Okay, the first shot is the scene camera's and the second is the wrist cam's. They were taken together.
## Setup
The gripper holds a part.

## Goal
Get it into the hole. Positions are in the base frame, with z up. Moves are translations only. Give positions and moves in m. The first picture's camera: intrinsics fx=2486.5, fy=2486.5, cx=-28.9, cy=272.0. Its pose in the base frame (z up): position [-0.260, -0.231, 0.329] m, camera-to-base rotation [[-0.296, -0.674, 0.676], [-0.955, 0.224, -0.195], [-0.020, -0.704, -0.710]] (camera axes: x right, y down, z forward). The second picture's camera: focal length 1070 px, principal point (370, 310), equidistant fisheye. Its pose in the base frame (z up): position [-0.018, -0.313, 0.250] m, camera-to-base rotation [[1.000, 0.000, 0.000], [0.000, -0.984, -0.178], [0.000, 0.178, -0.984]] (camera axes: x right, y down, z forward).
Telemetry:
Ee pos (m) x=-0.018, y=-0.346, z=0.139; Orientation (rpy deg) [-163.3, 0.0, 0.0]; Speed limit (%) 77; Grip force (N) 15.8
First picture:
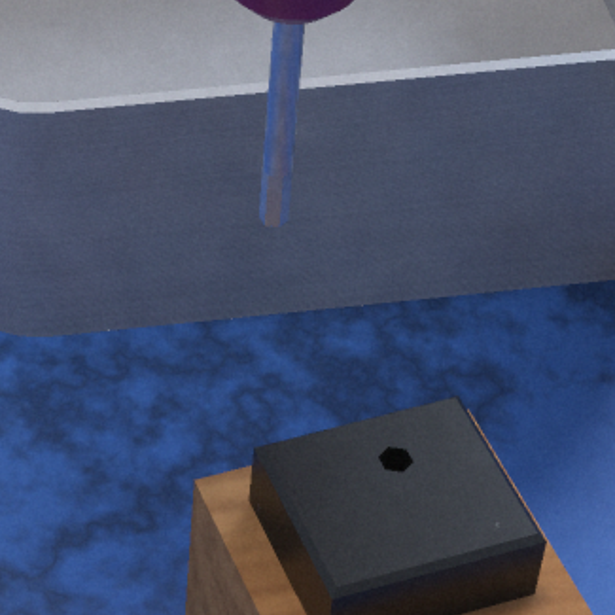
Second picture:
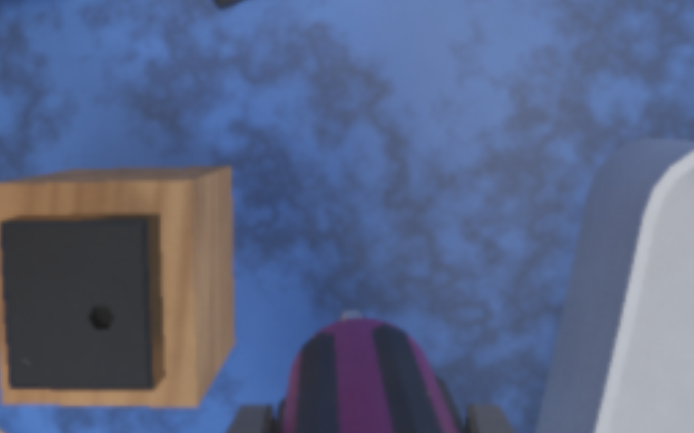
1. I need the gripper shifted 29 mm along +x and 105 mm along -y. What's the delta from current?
x=0.029, y=-0.105, z=0.000

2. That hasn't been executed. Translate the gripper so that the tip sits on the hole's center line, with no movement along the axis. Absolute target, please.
x=-0.062, y=-0.346, z=0.139
